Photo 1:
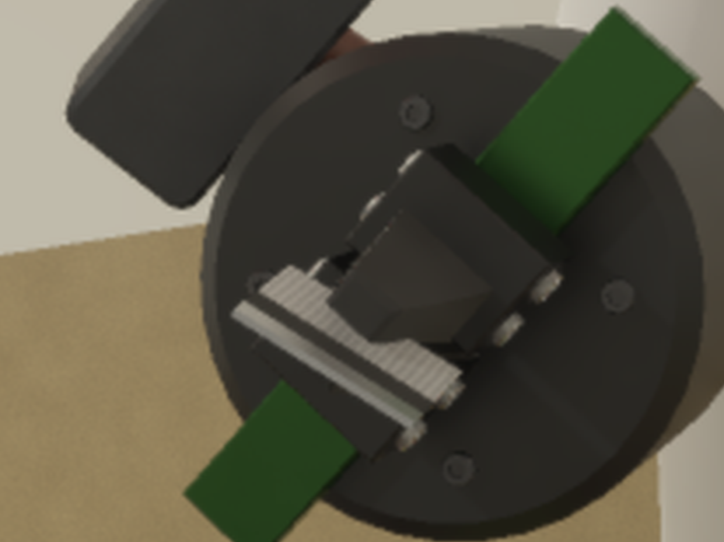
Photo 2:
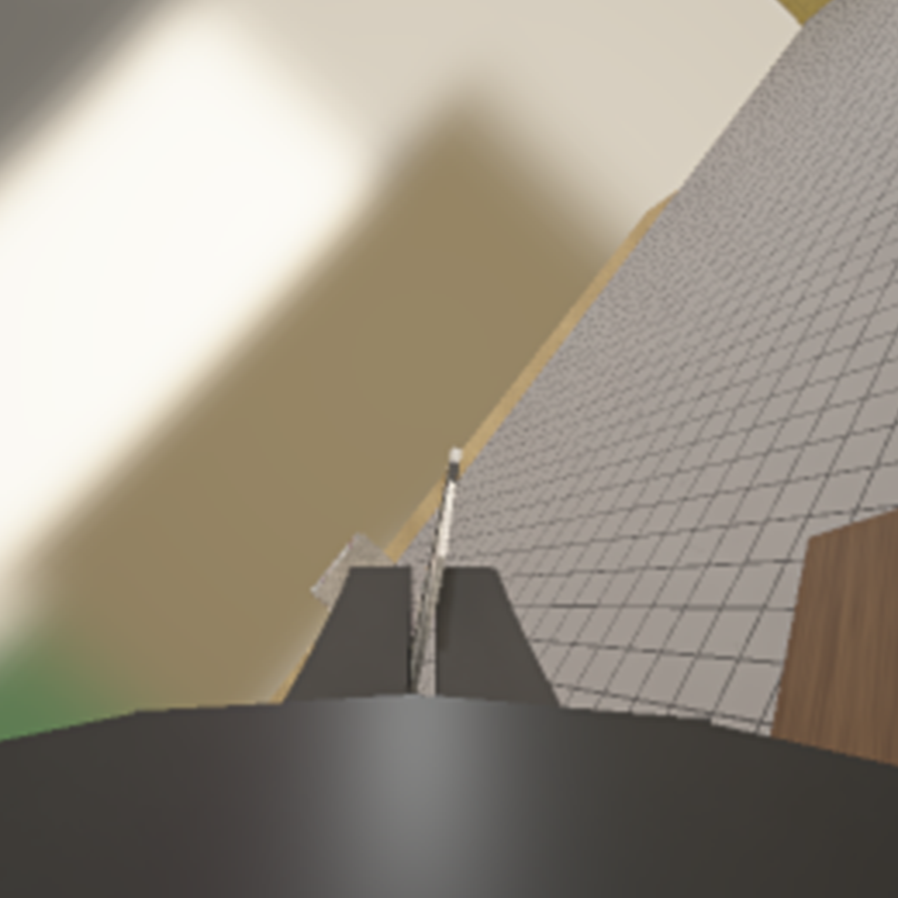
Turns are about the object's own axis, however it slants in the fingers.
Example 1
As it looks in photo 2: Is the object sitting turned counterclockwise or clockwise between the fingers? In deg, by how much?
clockwise, 10°
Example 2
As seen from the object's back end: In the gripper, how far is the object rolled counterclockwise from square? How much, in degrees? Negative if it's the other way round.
-10
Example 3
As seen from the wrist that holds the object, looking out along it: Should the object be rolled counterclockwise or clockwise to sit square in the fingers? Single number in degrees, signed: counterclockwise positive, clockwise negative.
10
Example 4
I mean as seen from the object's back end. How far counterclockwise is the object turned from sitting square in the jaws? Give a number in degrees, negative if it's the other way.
-10
